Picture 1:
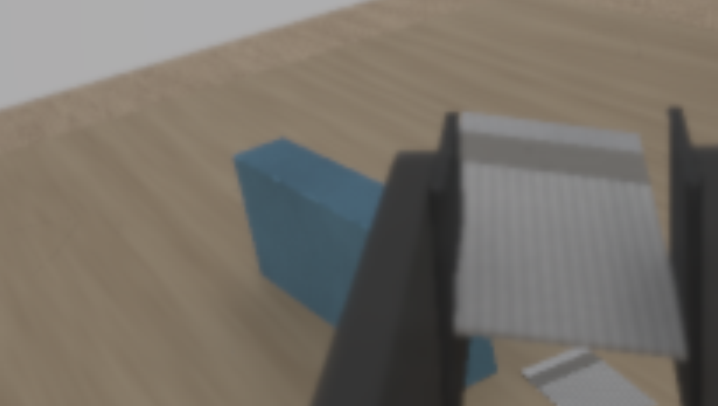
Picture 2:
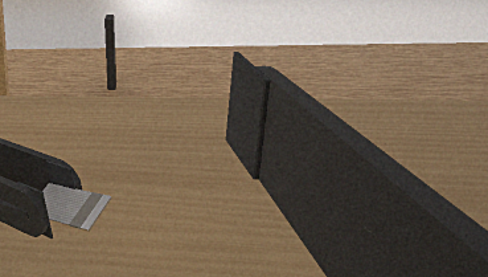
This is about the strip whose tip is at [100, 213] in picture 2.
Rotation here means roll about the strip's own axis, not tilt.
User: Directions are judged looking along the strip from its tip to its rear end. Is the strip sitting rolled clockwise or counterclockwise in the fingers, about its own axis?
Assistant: Counterclockwise

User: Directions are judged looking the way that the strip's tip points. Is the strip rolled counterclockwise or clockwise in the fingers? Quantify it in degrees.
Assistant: Clockwise, 11°

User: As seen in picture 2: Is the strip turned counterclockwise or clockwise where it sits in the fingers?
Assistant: Counterclockwise

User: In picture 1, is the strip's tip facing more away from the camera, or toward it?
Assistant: Away

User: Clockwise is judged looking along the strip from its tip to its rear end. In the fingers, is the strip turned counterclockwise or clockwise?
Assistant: Counterclockwise
